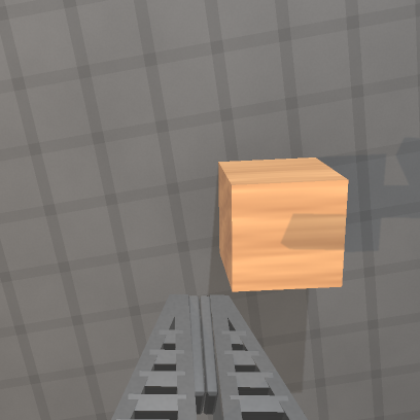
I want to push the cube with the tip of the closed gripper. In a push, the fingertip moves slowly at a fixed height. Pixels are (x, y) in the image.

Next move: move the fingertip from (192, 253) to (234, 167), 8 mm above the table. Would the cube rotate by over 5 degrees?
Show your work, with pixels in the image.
In the image, it goes mostly up.
The center of mass is at (276, 220). Projected to the push's height, it's at (269, 210).
The push's line passes left of the center of mass.
Pushing up, left of the center of mass, turns it clockwise.
Answer: Yes
